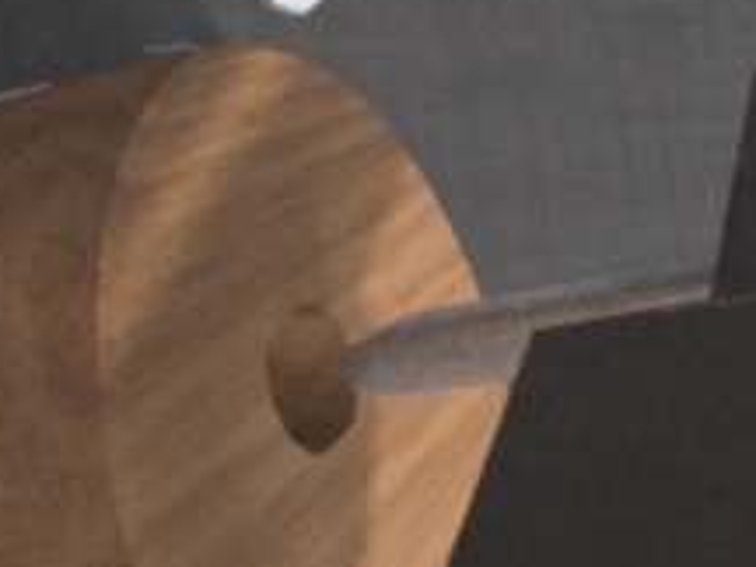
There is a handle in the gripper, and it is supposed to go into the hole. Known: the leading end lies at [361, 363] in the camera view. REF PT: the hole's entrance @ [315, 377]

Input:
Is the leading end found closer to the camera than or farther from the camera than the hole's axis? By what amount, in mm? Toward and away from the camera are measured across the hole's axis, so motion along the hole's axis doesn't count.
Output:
0.1 mm closer
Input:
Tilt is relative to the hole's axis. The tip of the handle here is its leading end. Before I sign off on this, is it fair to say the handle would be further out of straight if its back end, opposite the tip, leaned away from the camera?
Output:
No
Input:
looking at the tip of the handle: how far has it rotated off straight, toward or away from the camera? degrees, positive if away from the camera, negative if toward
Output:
+5°
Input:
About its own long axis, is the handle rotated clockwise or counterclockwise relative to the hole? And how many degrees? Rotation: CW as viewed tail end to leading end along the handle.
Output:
0°
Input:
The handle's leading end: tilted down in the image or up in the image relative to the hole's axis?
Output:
up
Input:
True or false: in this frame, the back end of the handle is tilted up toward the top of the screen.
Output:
False
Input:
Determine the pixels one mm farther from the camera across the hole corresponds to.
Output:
5.9
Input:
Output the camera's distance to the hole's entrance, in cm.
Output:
12.0 cm
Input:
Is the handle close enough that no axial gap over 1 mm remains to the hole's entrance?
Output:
no
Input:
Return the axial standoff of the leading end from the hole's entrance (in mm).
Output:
4.1
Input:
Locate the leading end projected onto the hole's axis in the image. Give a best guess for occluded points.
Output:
[362, 366]
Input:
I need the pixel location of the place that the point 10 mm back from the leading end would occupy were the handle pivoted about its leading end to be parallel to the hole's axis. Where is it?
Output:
[478, 337]
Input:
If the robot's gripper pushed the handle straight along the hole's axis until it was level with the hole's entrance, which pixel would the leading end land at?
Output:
[313, 374]
